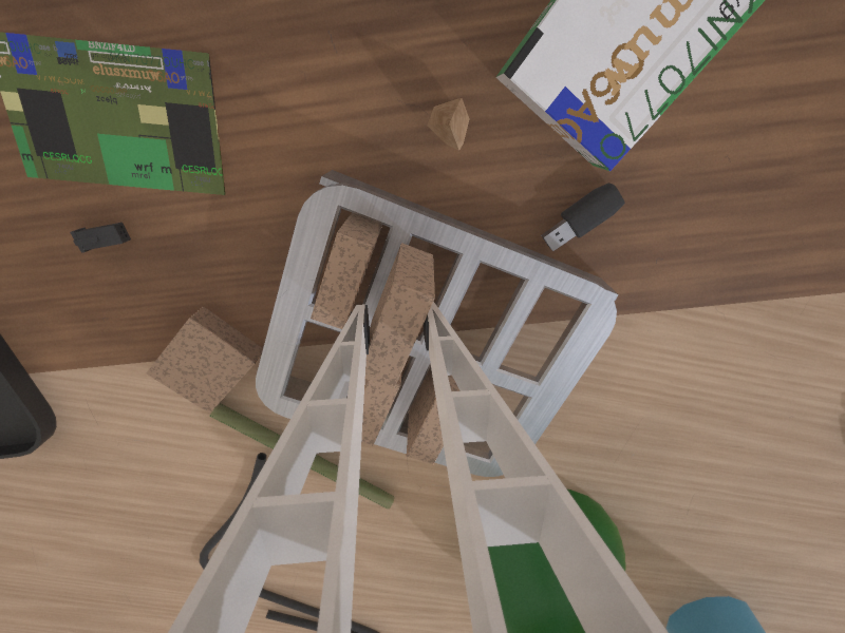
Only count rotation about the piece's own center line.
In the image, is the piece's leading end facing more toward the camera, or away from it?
away
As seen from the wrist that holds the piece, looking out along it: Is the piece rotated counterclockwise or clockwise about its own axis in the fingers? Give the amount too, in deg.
23 degrees clockwise
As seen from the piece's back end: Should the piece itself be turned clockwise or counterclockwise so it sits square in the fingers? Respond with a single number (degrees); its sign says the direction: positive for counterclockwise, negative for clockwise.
23
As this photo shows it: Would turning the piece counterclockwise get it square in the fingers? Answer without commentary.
yes
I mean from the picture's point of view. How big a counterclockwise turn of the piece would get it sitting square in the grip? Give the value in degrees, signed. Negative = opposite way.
23
